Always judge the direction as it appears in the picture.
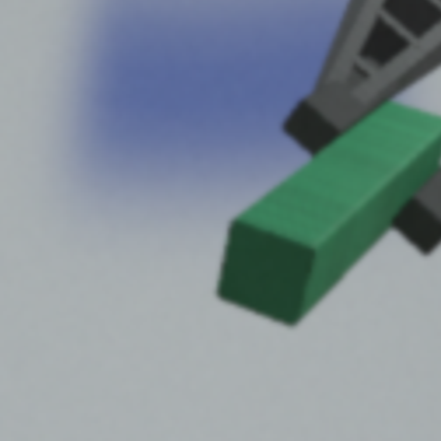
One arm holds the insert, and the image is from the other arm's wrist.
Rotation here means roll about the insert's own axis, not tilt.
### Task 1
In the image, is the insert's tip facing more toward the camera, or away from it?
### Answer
Toward
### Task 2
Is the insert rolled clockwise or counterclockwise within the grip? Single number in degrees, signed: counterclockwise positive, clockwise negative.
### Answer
24
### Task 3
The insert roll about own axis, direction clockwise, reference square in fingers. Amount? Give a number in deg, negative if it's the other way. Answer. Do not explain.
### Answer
-24
